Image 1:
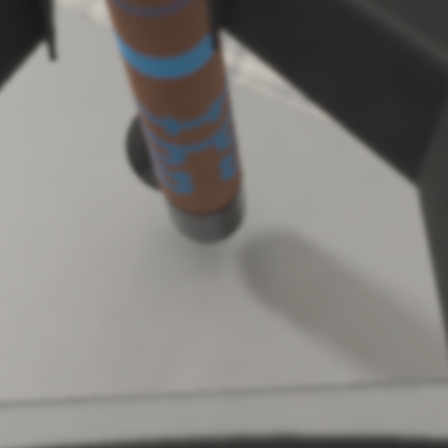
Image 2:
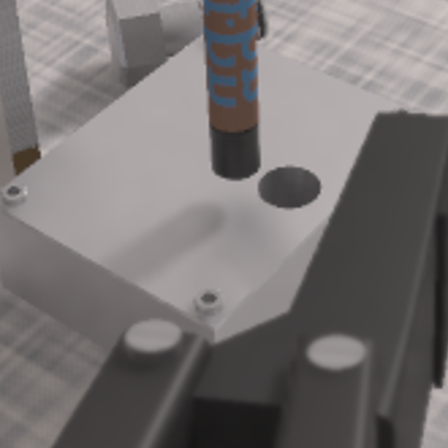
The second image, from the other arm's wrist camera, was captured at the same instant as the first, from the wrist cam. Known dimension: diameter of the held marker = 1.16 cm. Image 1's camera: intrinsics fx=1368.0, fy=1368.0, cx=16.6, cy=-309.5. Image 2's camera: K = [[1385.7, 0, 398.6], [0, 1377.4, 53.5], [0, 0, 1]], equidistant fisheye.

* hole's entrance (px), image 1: (174, 145)
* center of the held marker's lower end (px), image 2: (236, 168)
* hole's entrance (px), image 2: (289, 187)
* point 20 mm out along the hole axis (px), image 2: (287, 123)
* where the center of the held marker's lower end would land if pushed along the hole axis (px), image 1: (206, 222)
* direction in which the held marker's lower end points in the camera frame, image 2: [-0.03, 0.85, 0.53]
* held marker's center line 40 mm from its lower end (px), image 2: (229, 22)
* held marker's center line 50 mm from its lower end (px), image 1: (176, 67)
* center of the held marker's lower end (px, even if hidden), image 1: (207, 204)
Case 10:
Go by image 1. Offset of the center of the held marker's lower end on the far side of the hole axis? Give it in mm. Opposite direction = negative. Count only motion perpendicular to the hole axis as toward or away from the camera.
-11.6
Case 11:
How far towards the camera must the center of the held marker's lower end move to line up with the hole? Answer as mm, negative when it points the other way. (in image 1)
-11.6
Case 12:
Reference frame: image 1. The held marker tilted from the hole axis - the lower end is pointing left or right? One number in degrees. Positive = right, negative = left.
+4
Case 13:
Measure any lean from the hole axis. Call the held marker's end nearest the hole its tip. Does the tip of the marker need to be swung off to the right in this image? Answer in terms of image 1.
No.
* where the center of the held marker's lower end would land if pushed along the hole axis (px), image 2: (237, 193)
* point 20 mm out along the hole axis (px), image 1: (172, 94)
